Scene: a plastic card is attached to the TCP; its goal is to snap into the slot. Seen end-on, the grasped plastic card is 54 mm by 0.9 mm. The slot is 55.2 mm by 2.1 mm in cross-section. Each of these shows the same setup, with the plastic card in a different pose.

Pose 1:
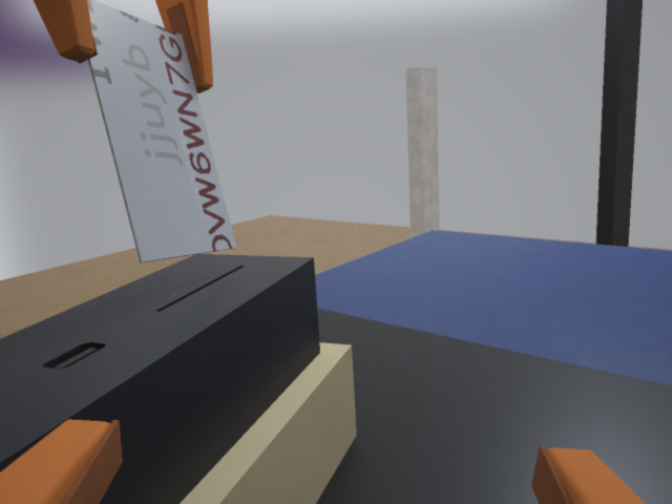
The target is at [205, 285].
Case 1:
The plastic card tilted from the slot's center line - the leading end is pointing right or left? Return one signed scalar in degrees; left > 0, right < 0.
-8
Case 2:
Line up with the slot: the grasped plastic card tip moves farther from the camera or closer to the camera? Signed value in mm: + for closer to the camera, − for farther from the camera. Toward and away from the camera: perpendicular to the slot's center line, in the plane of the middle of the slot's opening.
-0.6
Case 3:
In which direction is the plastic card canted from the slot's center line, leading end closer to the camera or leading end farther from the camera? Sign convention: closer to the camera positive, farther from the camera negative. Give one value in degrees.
16
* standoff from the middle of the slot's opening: 11.8 mm

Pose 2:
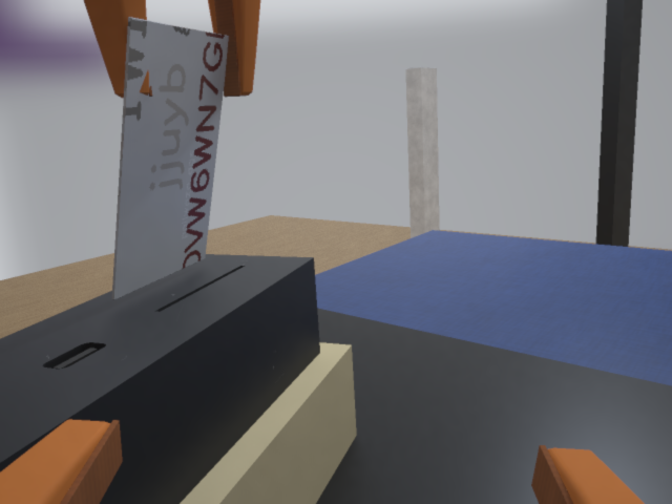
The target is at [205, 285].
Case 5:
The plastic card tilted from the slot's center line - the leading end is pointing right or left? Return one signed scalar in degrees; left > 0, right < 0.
11
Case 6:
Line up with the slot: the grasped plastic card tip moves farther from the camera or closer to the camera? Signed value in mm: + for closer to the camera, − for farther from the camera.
10.2
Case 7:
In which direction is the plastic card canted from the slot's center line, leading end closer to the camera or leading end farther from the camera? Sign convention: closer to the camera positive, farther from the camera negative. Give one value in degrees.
-8
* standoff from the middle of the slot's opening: 2.5 mm

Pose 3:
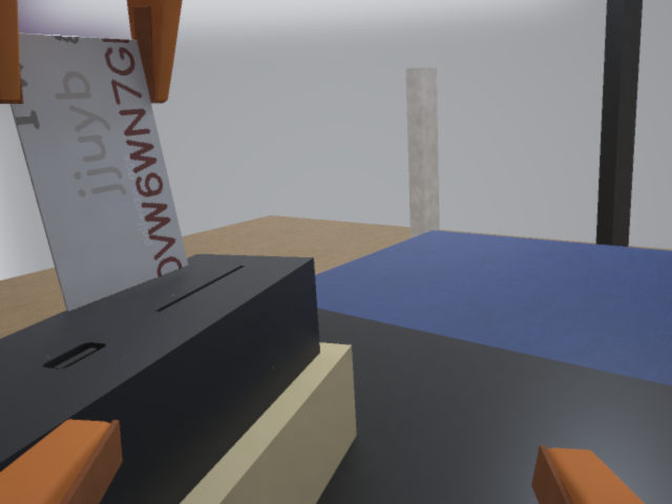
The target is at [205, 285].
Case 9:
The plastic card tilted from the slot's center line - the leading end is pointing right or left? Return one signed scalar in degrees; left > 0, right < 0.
-6
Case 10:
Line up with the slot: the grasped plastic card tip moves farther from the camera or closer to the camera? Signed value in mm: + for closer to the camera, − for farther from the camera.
9.1
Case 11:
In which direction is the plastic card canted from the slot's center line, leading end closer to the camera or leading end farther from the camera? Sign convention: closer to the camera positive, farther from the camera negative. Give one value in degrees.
4
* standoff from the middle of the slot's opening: 0.9 mm

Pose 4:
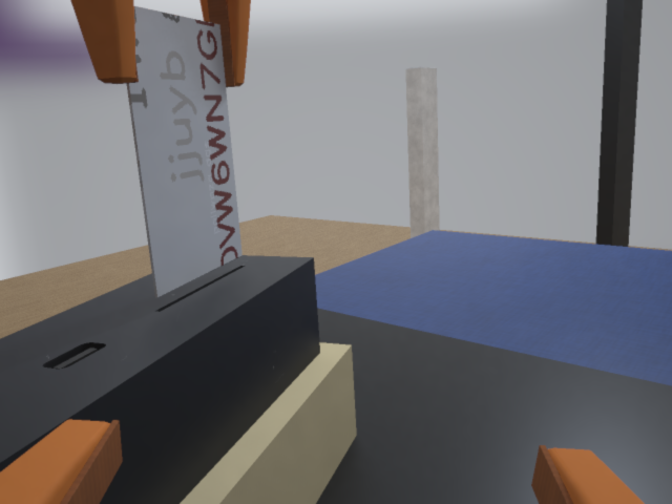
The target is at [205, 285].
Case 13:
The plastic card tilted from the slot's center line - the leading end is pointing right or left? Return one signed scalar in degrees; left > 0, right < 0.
0
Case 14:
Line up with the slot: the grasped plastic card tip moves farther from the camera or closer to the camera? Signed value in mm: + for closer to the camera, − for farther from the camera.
0.0
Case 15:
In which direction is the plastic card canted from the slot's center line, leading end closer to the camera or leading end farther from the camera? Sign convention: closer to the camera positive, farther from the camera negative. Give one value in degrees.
0
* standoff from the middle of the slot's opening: 4.2 mm

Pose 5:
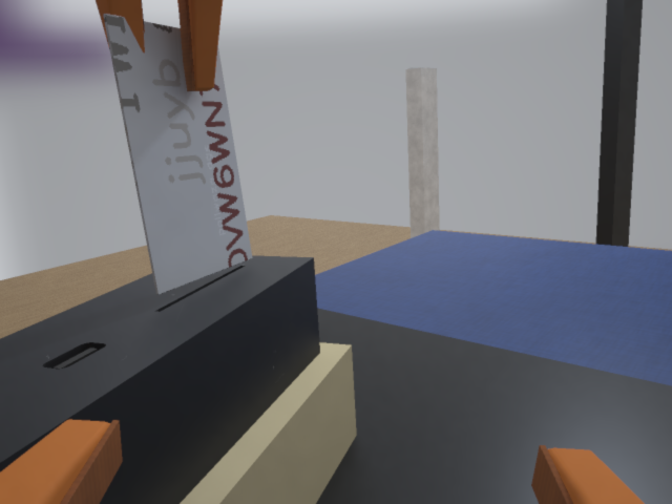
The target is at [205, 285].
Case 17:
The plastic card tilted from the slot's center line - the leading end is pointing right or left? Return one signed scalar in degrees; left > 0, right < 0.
-3
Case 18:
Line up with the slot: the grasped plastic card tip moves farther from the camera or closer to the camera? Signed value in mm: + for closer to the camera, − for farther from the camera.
3.4
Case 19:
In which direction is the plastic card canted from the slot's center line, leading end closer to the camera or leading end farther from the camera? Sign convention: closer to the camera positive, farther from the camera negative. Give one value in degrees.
5
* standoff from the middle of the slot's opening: 2.9 mm

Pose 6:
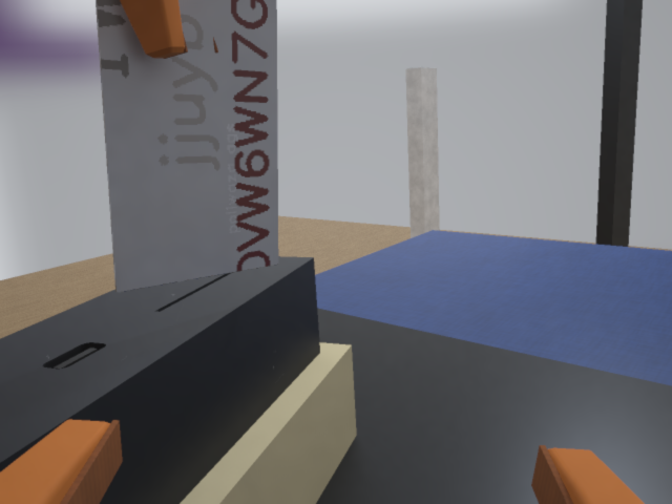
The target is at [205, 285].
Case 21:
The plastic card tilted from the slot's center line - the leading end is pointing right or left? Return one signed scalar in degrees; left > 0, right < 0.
4
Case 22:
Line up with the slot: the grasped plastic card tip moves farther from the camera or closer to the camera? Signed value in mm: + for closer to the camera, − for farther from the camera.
-28.3
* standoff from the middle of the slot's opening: 10.6 mm

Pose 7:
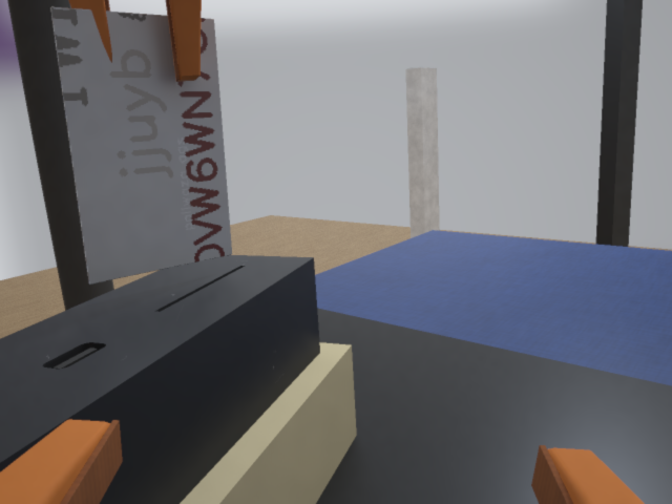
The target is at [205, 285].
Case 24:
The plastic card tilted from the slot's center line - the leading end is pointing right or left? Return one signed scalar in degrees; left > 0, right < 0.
1
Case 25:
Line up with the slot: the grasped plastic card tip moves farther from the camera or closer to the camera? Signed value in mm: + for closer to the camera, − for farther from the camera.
8.9
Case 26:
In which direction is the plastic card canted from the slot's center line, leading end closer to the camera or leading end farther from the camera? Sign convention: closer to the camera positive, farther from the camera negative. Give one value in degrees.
-1
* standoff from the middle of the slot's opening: 5.9 mm

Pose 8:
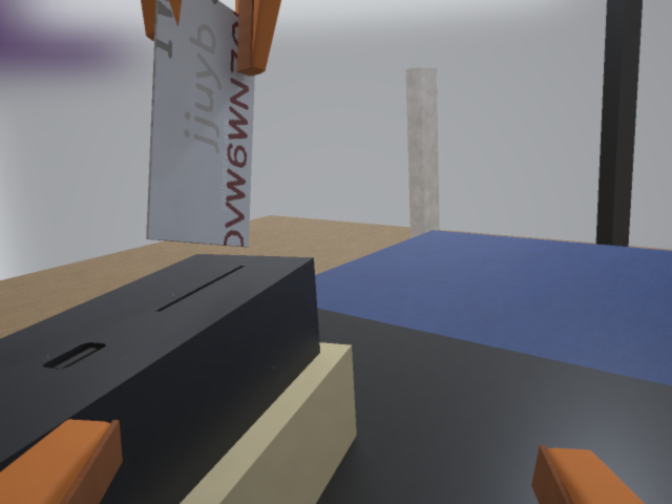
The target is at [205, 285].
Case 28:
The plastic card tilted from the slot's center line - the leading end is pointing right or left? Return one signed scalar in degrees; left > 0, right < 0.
8
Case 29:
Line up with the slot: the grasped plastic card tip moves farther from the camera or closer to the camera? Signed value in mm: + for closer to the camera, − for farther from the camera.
-2.6
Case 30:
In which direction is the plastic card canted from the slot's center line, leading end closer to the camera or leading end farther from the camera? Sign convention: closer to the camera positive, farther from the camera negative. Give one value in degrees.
13
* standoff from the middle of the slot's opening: 15.7 mm
